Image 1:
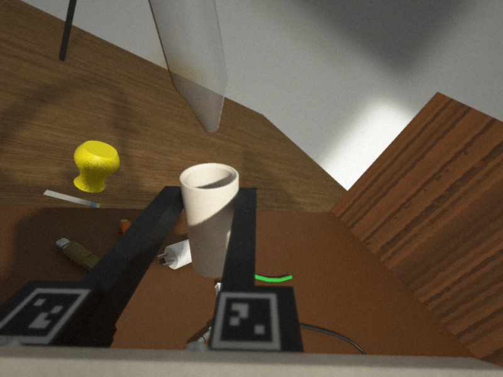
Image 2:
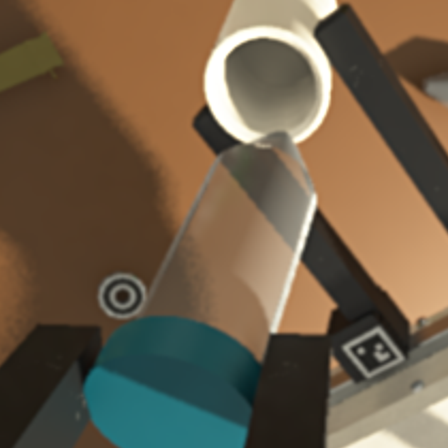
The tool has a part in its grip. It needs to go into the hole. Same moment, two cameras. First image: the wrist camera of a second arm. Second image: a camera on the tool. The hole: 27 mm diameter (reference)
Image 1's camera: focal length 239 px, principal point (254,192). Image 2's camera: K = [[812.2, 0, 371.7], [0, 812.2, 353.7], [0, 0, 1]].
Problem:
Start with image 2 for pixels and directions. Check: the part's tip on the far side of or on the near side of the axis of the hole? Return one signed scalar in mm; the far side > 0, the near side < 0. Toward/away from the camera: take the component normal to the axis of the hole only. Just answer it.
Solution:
0
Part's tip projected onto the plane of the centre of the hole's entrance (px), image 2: (290,97)

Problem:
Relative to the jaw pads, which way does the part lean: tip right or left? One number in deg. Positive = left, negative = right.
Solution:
-7.5
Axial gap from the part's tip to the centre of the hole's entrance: 28 mm

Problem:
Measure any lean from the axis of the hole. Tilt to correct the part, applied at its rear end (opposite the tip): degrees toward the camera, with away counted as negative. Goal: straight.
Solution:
7.4°
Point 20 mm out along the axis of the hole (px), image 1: (207,141)
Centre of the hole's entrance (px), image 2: (266,90)
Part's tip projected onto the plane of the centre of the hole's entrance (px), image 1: (214,179)
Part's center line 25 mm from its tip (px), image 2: (258,200)
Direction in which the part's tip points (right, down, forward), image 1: [0.13, 0.84, 0.52]
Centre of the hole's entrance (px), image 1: (209,175)

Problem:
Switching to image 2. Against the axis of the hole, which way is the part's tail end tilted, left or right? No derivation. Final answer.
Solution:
Left

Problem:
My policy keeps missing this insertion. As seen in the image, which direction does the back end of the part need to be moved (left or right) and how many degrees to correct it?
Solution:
Right, 5.8 degrees
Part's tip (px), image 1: (211,130)
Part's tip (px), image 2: (281,142)
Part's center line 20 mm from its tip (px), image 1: (202,86)
